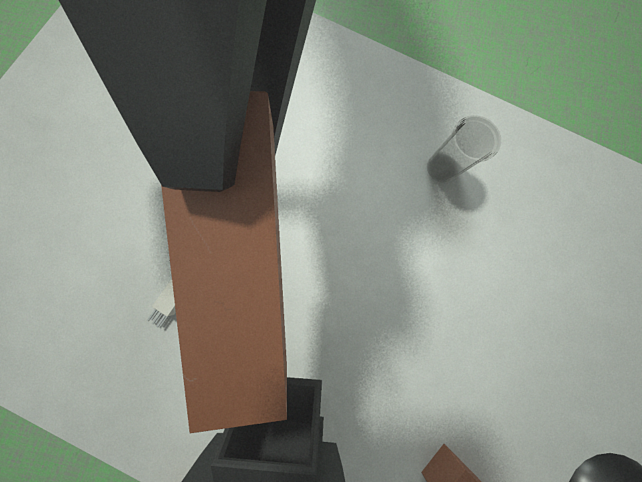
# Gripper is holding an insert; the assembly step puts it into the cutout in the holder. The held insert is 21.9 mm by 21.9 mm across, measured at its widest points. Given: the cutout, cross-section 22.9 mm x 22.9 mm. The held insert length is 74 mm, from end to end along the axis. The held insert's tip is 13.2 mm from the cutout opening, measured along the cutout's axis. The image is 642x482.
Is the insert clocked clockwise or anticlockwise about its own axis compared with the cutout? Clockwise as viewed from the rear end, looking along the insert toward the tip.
Anticlockwise
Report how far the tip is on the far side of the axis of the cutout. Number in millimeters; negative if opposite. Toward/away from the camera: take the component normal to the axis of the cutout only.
-1.2
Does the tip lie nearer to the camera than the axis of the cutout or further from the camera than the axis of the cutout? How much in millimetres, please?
Nearer, 1.2 mm
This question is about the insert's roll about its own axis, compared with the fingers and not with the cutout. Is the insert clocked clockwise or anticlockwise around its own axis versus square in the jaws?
Anticlockwise
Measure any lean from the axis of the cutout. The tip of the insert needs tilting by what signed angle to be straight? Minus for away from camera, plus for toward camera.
-15°
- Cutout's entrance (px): [275, 415]
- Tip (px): [246, 394]
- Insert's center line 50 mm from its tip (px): [232, 212]
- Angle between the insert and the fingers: 15°
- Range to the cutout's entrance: 9.5 cm
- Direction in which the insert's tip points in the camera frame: [0.04, 0.99, 0.13]
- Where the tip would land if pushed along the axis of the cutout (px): [249, 425]
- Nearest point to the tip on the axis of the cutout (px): [273, 384]
